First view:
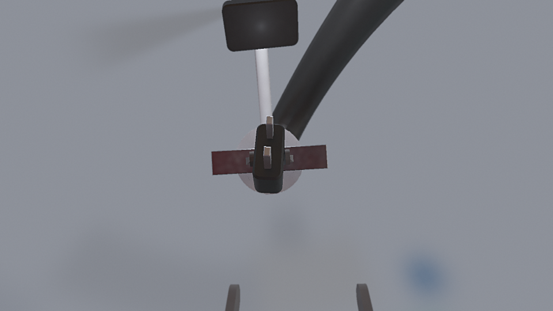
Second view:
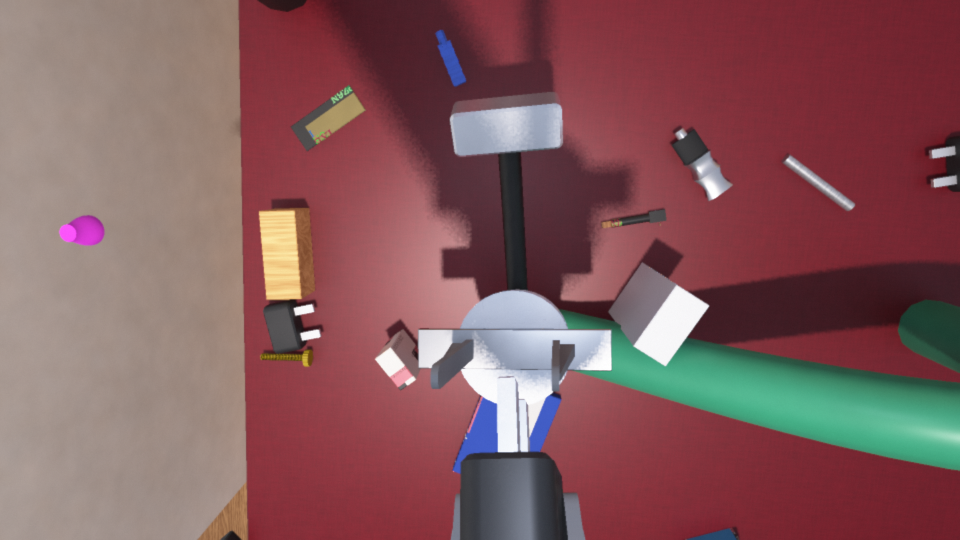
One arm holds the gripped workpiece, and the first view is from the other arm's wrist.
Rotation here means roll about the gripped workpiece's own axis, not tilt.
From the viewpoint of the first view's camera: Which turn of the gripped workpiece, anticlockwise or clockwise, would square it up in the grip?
anticlockwise

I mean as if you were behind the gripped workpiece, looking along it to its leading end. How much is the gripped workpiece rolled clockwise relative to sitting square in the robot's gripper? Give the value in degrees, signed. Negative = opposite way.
-7
